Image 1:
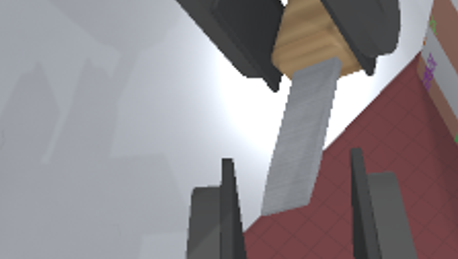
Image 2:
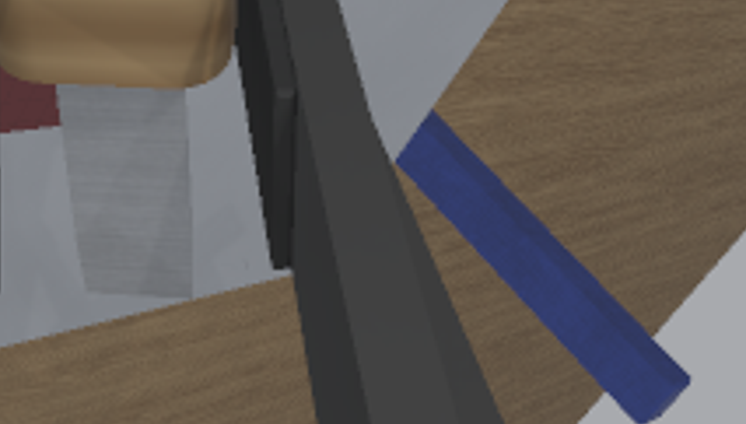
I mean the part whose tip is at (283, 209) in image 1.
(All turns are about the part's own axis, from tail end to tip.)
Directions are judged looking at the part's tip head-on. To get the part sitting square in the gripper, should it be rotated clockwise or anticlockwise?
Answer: Clockwise
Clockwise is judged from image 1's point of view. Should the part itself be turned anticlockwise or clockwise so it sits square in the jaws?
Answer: Clockwise
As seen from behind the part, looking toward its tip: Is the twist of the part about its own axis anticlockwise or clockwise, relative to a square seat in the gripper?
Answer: Clockwise
